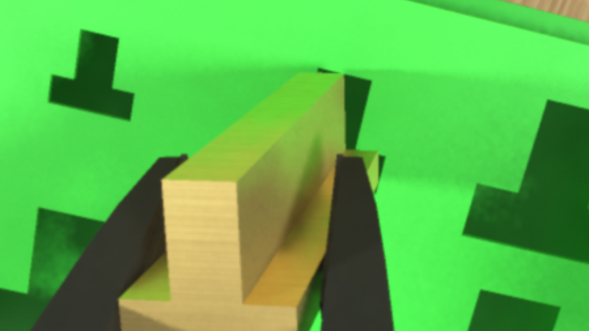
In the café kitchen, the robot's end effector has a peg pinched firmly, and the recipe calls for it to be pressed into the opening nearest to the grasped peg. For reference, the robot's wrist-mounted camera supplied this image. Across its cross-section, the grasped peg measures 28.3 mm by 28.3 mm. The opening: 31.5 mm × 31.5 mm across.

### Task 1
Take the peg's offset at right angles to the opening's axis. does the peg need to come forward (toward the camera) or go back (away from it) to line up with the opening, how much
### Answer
back, 3.5 mm
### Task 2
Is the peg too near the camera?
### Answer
Yes
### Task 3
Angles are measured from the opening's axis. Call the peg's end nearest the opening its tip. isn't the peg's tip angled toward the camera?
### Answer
no
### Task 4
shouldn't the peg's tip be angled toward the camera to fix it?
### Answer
yes
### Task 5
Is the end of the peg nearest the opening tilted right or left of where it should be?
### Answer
right
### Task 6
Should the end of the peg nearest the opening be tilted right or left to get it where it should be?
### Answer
left
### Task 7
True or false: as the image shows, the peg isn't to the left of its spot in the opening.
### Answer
False
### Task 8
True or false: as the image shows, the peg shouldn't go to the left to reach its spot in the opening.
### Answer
True
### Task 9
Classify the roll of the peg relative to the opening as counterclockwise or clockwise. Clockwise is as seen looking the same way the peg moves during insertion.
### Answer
counterclockwise
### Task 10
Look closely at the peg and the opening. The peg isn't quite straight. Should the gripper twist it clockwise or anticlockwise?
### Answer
clockwise
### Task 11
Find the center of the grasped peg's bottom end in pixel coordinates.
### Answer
x=322, y=127
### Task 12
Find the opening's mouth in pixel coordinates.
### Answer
x=332, y=129
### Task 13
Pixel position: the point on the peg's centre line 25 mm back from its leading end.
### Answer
x=300, y=154
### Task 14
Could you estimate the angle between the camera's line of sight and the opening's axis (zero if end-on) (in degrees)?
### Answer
19
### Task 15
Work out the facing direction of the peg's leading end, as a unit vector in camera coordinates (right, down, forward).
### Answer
[0.09, -0.24, 0.97]
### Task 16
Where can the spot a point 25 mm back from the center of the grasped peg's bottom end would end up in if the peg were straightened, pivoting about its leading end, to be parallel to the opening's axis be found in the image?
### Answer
x=311, y=162
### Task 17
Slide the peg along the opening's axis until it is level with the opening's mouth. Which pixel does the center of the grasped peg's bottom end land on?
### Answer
x=326, y=114
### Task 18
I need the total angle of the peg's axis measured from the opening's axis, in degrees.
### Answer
7
